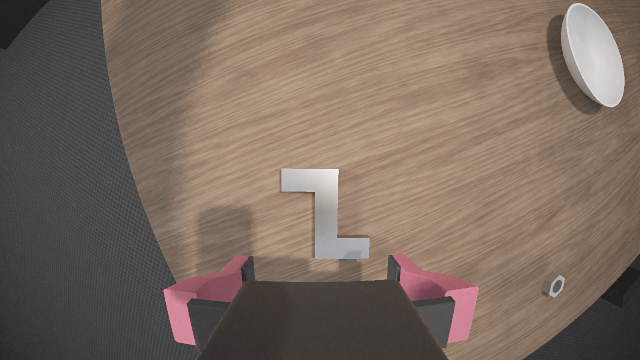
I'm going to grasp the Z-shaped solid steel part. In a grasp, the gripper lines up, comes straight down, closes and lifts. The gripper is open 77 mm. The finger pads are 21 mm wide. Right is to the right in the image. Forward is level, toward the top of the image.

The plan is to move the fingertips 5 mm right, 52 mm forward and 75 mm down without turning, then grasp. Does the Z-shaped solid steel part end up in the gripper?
Yes

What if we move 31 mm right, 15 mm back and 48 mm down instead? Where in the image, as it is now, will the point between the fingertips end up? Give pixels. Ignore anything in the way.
(361, 266)

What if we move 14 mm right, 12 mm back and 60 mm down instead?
(338, 257)

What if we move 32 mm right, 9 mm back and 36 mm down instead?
(365, 264)

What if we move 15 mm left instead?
(295, 273)

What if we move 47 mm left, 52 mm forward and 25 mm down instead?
(247, 179)

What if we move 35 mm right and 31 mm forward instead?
(384, 220)

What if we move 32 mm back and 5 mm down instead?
(320, 315)
